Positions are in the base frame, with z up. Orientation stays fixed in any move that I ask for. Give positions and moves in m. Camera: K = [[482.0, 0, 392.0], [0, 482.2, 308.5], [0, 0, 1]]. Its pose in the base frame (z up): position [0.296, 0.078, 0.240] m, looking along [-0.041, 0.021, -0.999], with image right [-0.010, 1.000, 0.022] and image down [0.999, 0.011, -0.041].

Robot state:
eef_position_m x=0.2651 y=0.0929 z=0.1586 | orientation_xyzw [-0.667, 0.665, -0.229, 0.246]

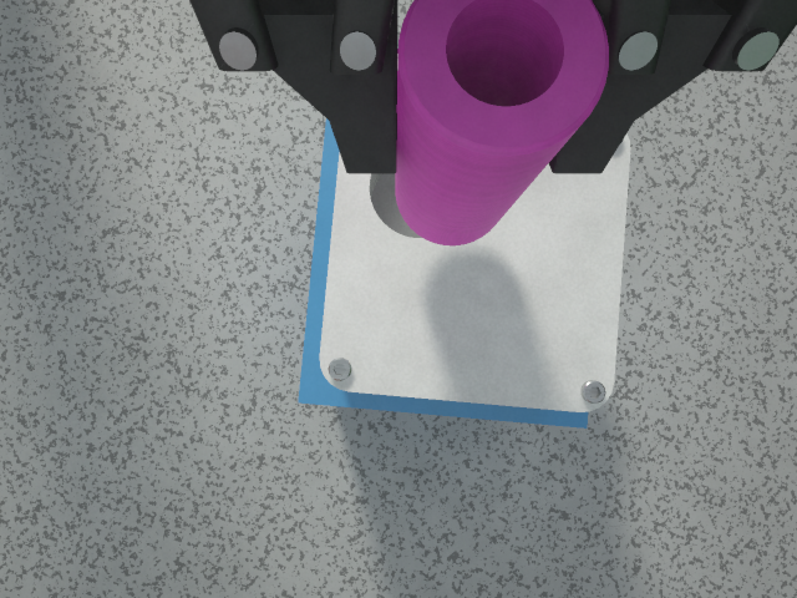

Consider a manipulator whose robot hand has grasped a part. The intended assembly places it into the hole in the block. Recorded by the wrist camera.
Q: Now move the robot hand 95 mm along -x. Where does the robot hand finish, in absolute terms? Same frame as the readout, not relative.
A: x=0.1701 y=0.0929 z=0.1586
